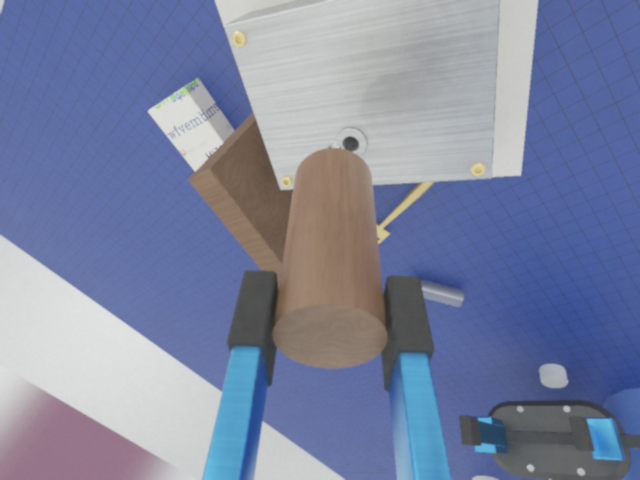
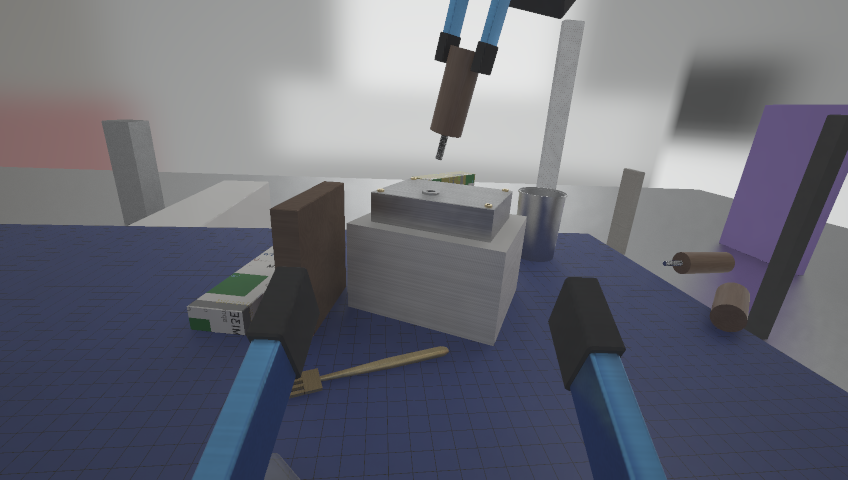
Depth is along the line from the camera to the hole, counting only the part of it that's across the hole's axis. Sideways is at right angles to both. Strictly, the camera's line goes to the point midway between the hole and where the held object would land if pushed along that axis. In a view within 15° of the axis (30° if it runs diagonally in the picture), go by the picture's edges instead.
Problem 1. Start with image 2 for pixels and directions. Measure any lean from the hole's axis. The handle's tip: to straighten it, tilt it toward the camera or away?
Toward, by 8°.
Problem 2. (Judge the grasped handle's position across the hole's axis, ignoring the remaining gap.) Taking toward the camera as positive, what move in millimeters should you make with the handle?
9 mm
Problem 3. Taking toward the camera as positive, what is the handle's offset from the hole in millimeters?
-9 mm
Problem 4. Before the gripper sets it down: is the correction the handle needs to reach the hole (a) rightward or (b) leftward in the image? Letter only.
b
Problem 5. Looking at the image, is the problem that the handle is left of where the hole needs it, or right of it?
It's right of it.
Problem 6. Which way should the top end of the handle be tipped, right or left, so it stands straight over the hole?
It should be tipped left.
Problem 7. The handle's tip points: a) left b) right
a
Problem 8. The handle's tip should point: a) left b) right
b
